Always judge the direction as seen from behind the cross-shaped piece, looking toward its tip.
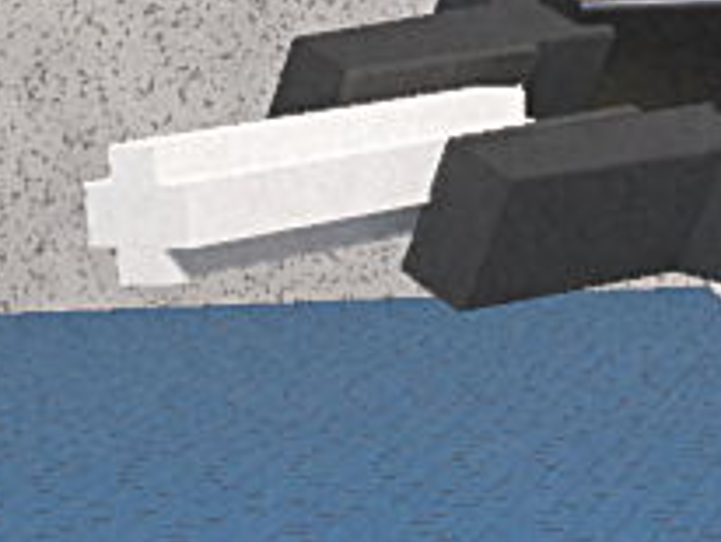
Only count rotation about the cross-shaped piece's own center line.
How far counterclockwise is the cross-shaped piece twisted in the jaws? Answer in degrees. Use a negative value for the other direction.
-29.0
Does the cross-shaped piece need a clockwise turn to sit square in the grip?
no
